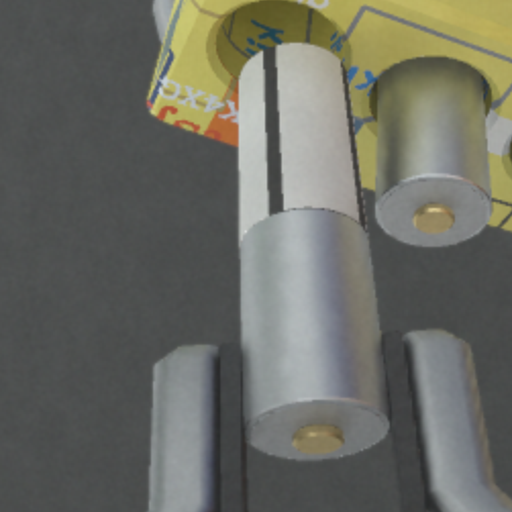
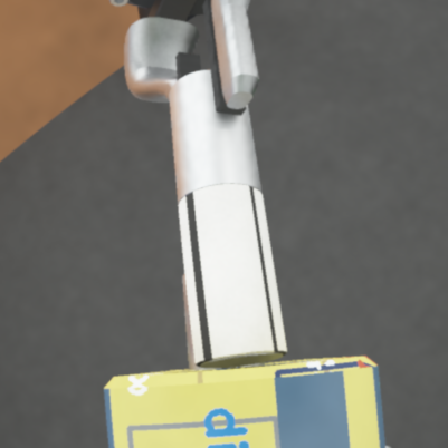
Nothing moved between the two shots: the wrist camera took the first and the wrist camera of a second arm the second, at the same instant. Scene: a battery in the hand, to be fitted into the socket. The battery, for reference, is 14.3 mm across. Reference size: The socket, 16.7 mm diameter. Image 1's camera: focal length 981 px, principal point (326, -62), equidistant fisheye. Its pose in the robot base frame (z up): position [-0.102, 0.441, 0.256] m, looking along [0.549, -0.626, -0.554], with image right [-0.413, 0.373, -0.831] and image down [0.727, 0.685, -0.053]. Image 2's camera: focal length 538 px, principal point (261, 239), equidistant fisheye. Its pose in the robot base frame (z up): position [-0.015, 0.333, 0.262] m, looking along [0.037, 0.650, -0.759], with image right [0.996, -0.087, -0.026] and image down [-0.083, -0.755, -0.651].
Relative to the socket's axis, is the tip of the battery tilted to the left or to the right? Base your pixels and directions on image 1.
Left

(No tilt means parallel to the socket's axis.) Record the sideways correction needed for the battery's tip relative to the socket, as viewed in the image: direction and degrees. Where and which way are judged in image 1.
Right, 7.2°

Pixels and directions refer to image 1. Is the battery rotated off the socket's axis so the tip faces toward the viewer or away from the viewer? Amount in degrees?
0.9 degrees away

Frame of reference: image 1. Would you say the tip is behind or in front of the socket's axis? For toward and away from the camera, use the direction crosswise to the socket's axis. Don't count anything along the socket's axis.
Behind
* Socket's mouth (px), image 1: (278, 54)
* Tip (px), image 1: (293, 81)
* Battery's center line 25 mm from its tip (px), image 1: (303, 234)
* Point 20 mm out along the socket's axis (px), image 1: (262, 172)
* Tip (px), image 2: (241, 361)
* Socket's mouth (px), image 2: (223, 369)
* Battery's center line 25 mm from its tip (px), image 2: (221, 212)
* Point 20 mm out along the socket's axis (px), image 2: (213, 238)
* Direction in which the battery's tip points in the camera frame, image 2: [0.14, 0.93, -0.33]
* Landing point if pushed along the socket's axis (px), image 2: (242, 367)
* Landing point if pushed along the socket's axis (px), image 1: (294, 77)

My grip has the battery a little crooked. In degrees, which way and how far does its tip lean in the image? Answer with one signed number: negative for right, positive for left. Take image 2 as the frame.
-2.8°

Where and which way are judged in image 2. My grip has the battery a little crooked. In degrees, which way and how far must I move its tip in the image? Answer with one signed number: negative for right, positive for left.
2.8°
